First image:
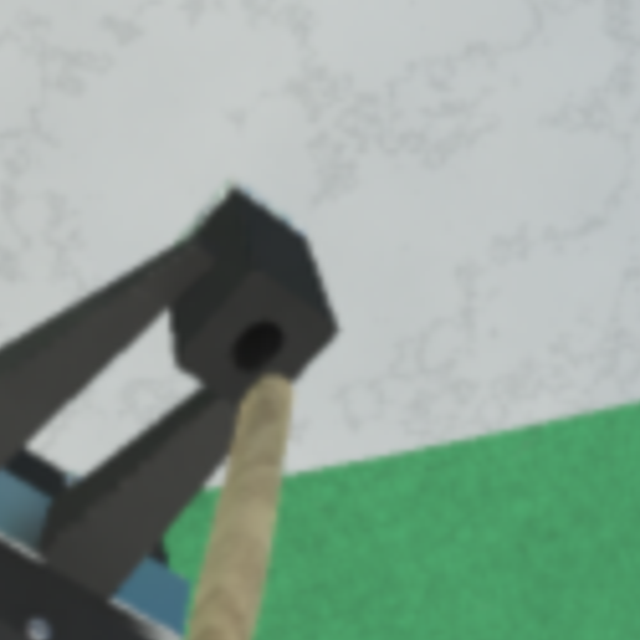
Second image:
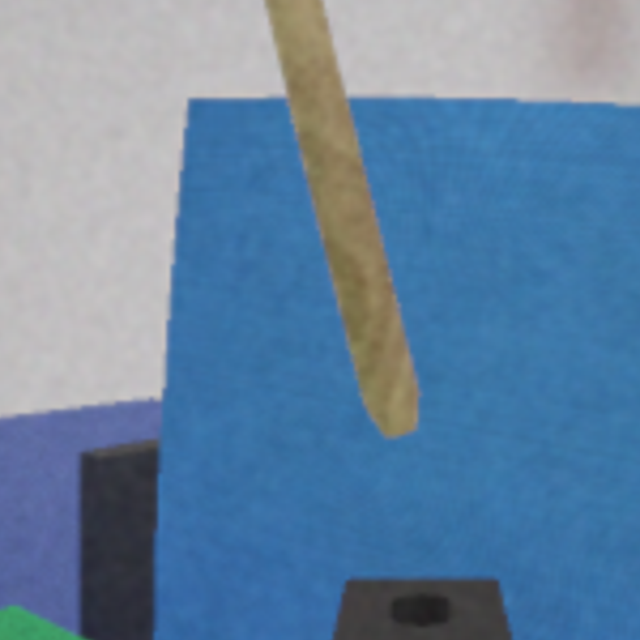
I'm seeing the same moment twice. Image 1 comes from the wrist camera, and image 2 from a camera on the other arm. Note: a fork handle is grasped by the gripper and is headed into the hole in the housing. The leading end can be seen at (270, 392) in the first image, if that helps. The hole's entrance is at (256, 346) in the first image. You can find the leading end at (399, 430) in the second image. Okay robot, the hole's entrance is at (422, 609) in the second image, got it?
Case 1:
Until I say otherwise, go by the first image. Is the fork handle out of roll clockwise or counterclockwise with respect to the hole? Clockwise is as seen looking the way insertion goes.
counterclockwise
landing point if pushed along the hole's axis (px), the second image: (401, 601)
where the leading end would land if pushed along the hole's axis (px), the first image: (255, 328)
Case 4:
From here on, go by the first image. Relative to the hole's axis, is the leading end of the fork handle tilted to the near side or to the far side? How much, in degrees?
10° to the far side
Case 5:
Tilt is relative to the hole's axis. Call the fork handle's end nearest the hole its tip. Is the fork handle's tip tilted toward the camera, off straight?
No.
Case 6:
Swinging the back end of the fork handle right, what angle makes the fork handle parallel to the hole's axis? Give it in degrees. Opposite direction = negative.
10
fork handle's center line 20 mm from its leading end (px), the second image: (356, 259)
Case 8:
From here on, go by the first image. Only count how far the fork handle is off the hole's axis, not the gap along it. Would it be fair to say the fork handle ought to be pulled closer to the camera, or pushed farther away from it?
pushed
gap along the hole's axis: 20.7 mm
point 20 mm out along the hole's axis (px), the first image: (270, 409)
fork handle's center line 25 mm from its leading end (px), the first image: (255, 465)
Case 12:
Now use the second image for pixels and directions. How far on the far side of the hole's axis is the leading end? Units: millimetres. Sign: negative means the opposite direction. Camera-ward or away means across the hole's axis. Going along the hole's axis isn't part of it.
2.6
